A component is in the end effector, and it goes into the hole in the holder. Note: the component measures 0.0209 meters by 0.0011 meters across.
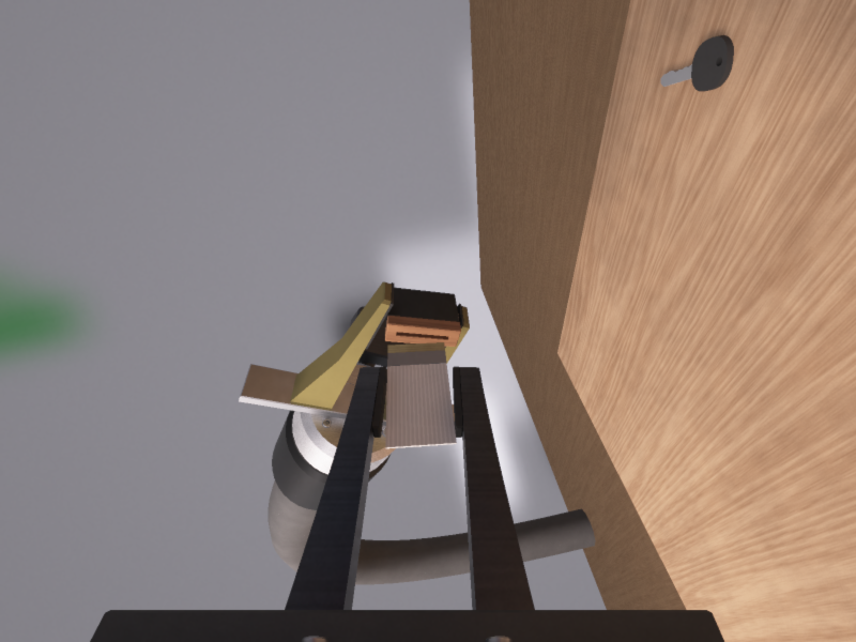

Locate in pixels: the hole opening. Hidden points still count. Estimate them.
[423, 336]
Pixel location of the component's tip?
[416, 344]
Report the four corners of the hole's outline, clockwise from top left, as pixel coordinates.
[397, 332], [449, 337], [448, 339], [396, 335]
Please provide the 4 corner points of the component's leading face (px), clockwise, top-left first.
[387, 345], [444, 342], [444, 344], [388, 347]
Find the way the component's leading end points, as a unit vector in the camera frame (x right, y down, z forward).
[-0.07, -0.68, 0.73]
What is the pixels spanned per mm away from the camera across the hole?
1.7
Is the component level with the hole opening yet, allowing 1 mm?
No
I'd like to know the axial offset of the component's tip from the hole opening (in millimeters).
10.2
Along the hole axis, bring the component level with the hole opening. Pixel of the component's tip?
[415, 325]
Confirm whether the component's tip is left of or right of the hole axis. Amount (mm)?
2.9 mm left
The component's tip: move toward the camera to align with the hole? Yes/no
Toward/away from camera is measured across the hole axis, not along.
No
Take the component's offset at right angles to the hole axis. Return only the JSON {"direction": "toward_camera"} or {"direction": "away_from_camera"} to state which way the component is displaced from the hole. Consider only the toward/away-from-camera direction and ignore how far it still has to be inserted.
{"direction": "toward_camera"}
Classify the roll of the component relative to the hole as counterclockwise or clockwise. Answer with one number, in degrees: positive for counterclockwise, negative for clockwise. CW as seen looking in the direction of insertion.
11
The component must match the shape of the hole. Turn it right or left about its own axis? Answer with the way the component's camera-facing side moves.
Right
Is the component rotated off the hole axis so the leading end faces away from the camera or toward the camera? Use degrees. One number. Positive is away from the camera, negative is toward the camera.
0
